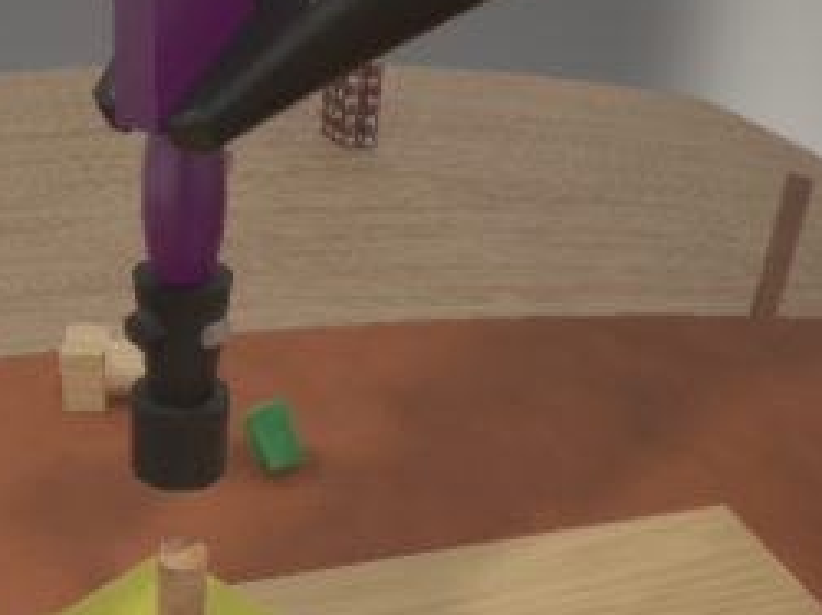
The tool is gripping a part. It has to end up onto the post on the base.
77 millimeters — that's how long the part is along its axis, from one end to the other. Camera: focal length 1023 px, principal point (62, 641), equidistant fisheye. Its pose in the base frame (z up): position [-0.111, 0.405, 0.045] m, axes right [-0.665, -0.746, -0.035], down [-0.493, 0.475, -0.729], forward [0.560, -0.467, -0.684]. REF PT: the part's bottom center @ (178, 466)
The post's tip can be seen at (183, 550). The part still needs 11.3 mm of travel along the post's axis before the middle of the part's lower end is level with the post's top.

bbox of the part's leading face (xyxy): [130, 441, 226, 493]
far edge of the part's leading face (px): (179, 441)
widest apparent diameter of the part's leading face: 96 px
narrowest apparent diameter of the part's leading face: 52 px
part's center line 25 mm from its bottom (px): (182, 302)
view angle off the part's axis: 57 degrees
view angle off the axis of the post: 52 degrees
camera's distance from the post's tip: 14.6 cm
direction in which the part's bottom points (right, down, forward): [0.04, 0.73, 0.68]
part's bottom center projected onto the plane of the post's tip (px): (175, 531)
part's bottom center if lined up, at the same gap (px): (186, 484)
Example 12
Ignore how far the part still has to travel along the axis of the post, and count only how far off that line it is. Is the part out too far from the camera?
Yes
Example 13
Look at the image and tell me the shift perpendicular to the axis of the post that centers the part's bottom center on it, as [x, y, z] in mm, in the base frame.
[-3.8, 2.4, 0.0]
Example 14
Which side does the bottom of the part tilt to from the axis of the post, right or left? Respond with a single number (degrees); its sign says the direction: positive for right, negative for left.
0
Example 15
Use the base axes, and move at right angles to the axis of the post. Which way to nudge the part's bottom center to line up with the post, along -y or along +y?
+y
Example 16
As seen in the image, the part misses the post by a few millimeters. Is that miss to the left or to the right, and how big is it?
To the left, 1 mm
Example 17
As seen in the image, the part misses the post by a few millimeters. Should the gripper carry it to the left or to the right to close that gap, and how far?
To the right, 1 mm
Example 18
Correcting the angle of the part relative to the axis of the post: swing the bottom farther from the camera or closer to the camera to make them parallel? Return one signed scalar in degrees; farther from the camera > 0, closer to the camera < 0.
0
